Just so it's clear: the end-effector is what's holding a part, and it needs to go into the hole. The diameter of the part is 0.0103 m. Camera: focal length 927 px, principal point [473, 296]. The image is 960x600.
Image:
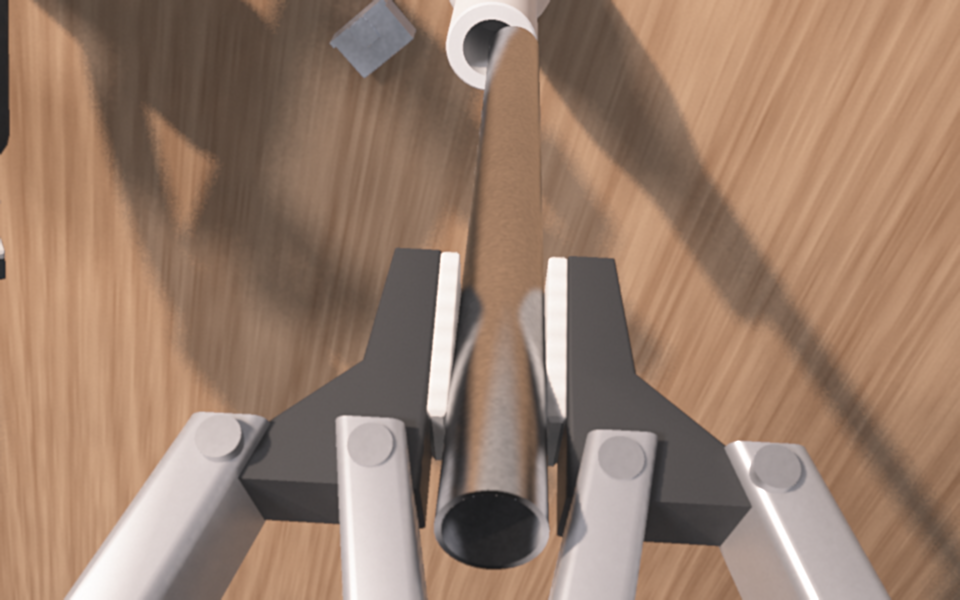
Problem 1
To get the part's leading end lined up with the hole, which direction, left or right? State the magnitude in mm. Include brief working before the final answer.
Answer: Tip at [513, 50], hole at [491, 48]
Gap along the axis ≈ 4.2 mm
Pushed straight in, it lands at [514, 44]
Its miss has a component of 22.0 px right
Scale that way ≈ 4.8 px/mm
Offset = 22.0 / 4.8 = 4.6 mm
Final answer: left, 4.6 mm

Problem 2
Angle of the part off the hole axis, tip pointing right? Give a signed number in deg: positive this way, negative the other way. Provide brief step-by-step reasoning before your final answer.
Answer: Tip at [513, 50]
50 mm back along its center line: [509, 154]
If it were straight, that would be at [508, 157]
The difference has a component of 0.4 px right
At about 6.27 px/mm, that's 0.4 / 6.27 = 0.1 mm
Its tail end leans asin(0.1 / 50) = 0° that way
Final answer: 0

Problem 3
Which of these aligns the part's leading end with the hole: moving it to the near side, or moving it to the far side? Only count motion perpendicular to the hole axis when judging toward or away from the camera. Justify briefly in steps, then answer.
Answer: Tip at [513, 50], hole at [491, 48]
Gap along the axis ≈ 4.2 mm
Pushed straight in, it lands at [514, 44]
Its miss has a component of 6.0 px to the near side
Scale that way ≈ 4.7 px/mm
Offset = 6.0 / 4.7 = 1.3 mm
Final answer: far side

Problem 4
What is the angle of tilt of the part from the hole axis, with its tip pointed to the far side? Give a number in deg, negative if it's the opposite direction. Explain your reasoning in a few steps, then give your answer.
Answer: If it were straight, the part would be seen about 19° from end-on
It's seen about 19° from end-on
Its tail end leans 19 - 19 = 0°
Final answer: 0

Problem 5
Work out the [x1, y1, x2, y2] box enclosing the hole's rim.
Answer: [462, 19, 521, 76]

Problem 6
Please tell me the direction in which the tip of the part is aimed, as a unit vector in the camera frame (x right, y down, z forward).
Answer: [0.05, -0.55, 0.83]

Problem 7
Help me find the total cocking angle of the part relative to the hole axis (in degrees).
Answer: 1 degree
